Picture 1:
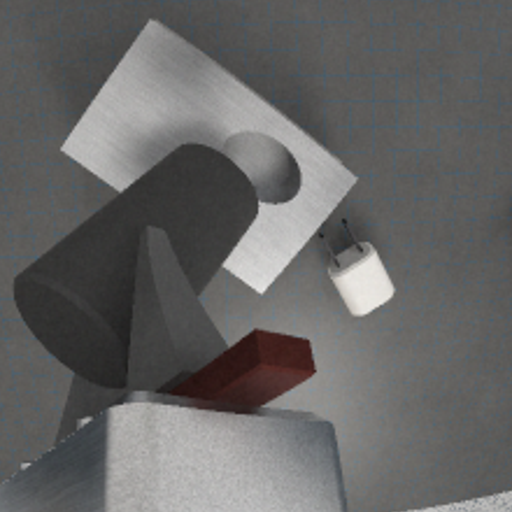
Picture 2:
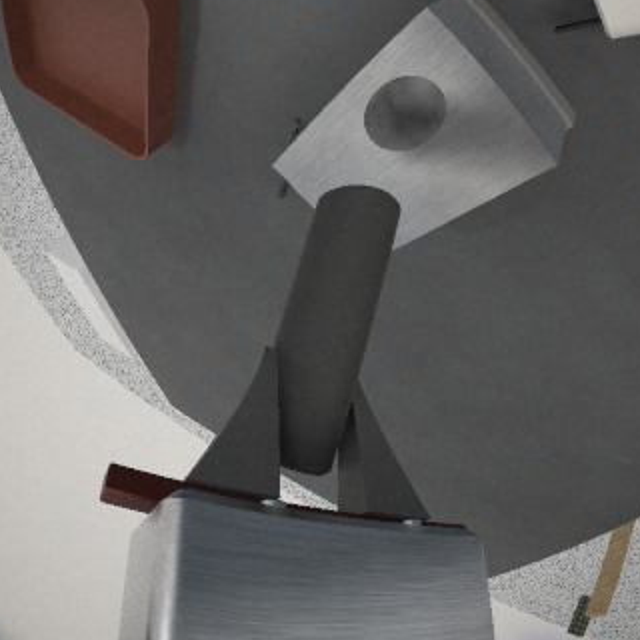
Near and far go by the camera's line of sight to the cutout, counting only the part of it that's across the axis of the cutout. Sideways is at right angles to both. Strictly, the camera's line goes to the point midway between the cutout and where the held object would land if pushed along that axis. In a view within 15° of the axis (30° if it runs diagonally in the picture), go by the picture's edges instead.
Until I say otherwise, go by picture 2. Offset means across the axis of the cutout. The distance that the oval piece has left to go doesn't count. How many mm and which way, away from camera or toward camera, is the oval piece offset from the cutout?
17 mm away from the camera.
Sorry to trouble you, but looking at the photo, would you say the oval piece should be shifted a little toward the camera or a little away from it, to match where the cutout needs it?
toward
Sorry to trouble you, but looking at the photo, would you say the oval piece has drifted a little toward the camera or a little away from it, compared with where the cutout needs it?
away
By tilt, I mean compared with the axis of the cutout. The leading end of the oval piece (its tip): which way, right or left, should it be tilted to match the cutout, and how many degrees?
Right, 23°
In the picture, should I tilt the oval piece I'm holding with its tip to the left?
No
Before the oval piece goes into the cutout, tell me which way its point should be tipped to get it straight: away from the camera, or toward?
Away
